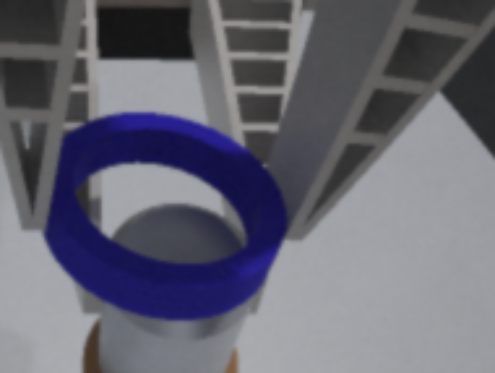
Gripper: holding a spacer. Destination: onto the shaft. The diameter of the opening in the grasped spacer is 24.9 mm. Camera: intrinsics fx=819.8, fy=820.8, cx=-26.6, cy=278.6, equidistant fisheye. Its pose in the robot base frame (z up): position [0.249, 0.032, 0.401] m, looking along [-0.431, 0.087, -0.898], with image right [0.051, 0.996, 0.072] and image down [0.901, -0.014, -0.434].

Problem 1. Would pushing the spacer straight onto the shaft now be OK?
No. Tilt the spacer's back end 6.1° to the left and 12.8° nearer to the camera, pivoting on its leading end. Move the spacer 4 mm to the right and 1 mm nearer to the camera. Then push it straight on.
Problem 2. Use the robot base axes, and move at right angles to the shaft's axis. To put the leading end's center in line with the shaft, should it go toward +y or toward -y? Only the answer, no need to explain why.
+y
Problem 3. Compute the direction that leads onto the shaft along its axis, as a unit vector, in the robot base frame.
[0.07, 0.18, -0.98]
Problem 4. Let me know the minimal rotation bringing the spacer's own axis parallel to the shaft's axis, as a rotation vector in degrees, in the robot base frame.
[10, 10, 3]
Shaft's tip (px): (182, 261)
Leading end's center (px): (158, 226)
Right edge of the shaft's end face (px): (246, 273)
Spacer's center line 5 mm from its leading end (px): (166, 199)
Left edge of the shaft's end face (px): (118, 250)
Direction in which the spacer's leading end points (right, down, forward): [-0.05, 0.64, 0.77]
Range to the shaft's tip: 11.5 cm
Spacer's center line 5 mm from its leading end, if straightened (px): (161, 205)
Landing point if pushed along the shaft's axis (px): (155, 248)
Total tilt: 14.2°
